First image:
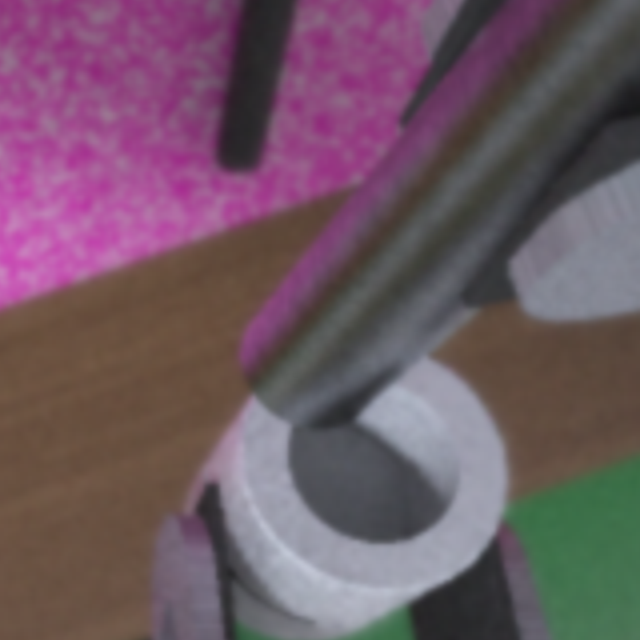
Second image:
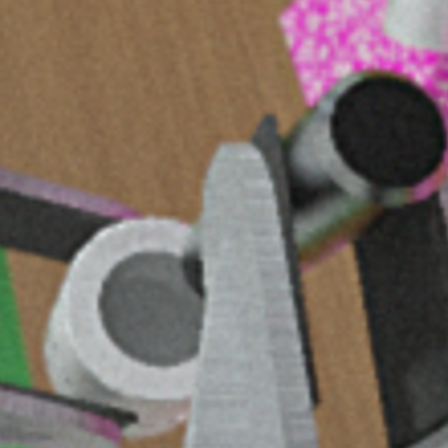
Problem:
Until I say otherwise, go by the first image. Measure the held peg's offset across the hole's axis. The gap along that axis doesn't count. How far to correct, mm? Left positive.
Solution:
-6 mm

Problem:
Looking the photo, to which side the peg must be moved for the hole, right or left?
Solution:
Right

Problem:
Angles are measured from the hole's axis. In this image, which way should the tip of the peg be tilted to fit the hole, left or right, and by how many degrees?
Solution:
Right, 6 degrees

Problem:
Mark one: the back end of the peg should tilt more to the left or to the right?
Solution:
left

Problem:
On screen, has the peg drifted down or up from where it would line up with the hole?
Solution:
Up

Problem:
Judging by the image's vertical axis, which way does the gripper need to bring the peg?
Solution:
Down

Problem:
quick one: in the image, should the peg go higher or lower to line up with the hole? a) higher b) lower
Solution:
b

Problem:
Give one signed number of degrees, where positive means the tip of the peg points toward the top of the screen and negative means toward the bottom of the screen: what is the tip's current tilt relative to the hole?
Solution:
-2
